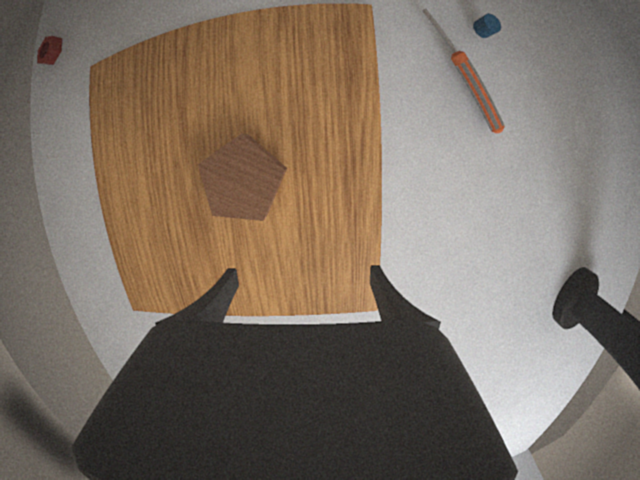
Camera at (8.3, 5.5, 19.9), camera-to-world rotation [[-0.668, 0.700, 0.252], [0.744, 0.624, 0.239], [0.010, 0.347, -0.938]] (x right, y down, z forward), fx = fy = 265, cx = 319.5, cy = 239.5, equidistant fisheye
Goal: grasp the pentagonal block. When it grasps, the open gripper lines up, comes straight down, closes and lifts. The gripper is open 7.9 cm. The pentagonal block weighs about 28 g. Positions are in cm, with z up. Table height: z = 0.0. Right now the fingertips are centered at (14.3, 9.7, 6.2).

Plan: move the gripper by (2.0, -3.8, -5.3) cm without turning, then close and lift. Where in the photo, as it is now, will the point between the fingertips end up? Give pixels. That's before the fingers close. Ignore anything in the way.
(252, 230)

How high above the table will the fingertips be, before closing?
0.9 cm

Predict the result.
The fingers miss it, and close on air.
